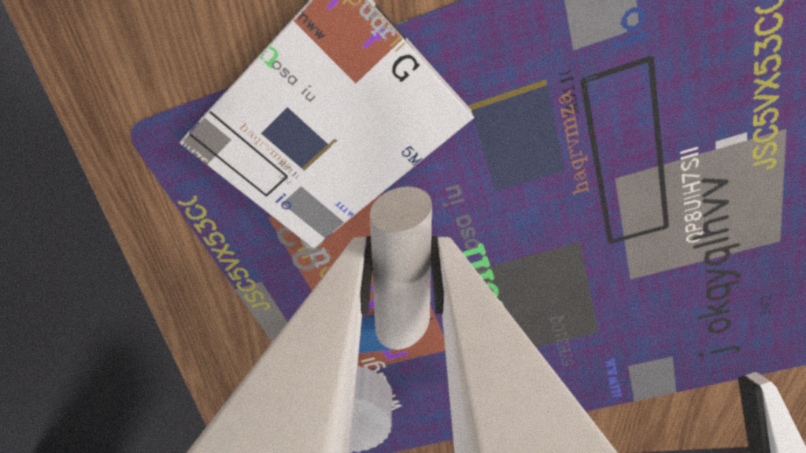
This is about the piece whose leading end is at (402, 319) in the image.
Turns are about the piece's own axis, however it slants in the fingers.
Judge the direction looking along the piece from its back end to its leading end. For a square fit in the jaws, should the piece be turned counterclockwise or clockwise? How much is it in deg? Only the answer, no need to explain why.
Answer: counterclockwise, 13°

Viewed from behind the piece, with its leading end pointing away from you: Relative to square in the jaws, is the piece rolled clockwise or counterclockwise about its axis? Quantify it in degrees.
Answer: clockwise, 13°

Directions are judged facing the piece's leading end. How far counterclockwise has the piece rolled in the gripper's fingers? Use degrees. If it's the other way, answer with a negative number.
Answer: 13
